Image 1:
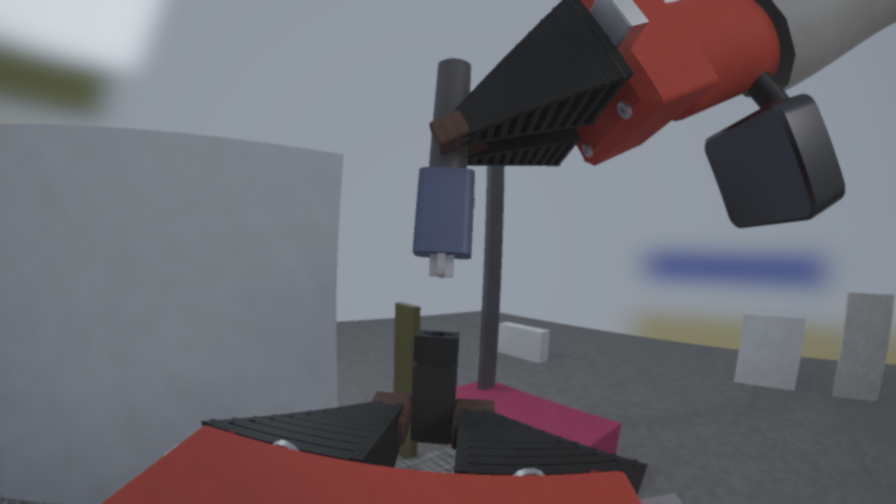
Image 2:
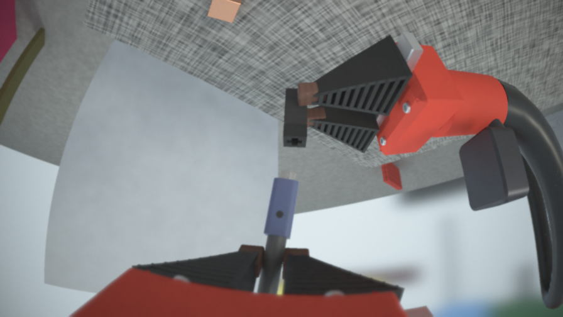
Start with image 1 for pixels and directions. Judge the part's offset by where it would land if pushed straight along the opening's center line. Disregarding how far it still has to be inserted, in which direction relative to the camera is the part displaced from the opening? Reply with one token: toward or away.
away
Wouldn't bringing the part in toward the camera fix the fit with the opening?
Yes
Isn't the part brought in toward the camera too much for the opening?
No
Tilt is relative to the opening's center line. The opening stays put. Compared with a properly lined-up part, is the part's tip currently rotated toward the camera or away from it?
The tip is rotated 6° toward the camera.
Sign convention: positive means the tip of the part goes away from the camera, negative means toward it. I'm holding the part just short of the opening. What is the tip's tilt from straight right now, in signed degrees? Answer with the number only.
-6
